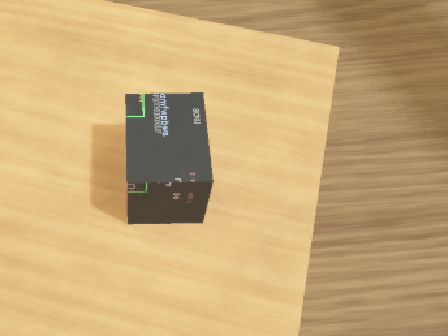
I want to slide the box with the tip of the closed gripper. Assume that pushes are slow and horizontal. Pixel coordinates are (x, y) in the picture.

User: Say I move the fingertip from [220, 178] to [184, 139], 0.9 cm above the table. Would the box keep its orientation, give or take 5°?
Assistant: No.
